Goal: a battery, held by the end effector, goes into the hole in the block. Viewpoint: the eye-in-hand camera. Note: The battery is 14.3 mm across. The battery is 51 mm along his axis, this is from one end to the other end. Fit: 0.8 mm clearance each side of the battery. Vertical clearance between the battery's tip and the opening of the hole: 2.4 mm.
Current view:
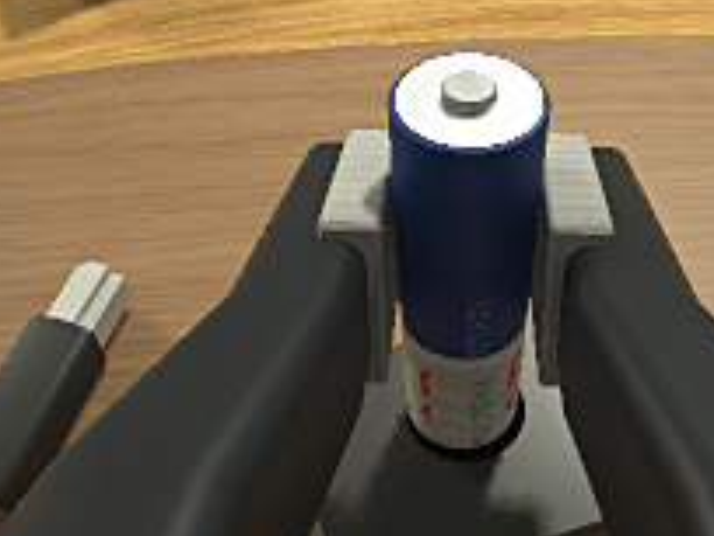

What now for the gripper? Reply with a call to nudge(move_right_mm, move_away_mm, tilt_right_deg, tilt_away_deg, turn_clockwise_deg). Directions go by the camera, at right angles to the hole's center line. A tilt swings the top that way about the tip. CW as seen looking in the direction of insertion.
nudge(0.5, 0.2, 0, 0, 0)
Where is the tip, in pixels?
(461, 401)
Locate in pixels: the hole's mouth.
(465, 409)
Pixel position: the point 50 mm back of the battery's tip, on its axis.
(469, 97)
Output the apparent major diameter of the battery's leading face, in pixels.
109 px
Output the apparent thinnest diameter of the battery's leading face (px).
93 px
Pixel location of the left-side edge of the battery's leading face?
(407, 400)
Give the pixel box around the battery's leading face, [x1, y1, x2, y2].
[407, 356, 516, 449]
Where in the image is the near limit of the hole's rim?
(464, 462)
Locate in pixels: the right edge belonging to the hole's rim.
(525, 410)
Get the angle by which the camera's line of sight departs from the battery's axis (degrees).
31°
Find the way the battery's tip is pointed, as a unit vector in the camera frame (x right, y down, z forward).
[-0.03, 0.65, 0.76]
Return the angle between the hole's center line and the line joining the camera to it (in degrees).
31°
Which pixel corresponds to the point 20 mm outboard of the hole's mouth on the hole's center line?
(467, 319)
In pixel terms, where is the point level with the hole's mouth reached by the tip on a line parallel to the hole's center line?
(461, 410)
